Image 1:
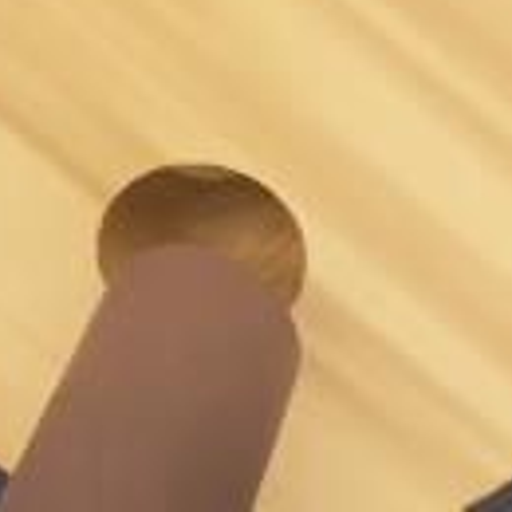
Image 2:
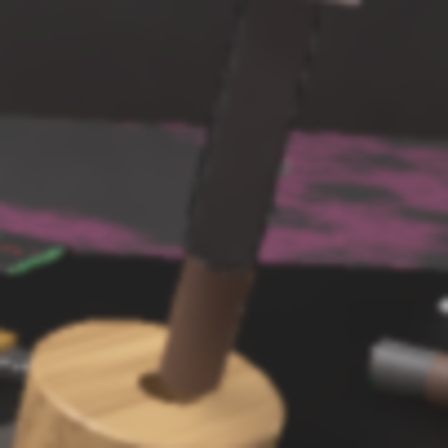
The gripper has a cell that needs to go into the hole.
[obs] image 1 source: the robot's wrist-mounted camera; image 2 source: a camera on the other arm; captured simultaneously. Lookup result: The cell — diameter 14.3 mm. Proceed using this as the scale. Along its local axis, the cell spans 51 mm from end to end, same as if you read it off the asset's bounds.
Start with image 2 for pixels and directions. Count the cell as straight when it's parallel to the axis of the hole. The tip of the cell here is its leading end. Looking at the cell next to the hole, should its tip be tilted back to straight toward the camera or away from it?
Its tip should be tilted back toward the camera.
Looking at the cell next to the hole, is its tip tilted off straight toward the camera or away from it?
Its tip is tilted off away from the camera.
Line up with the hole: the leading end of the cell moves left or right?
Left
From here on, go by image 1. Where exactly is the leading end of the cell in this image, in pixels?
[200, 333]
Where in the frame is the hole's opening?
[200, 255]
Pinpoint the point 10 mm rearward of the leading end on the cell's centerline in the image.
[164, 419]
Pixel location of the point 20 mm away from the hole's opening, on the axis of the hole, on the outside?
[192, 438]
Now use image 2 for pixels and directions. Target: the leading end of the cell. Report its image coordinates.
[189, 375]
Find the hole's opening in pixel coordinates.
[169, 387]
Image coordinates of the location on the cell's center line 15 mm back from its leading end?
[204, 322]
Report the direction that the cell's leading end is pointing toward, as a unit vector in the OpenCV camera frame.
[-0.18, 0.81, 0.55]
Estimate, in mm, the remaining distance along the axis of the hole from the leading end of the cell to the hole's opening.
4.0 mm
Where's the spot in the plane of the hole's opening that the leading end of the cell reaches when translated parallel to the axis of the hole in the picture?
[185, 390]
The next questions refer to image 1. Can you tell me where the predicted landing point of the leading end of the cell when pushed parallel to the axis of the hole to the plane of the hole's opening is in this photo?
[202, 298]
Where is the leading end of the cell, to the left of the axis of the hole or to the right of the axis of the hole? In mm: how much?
Right, 0.2 mm
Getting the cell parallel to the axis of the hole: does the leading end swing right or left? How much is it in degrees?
Left, 12°
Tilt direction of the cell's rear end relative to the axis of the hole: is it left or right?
Left
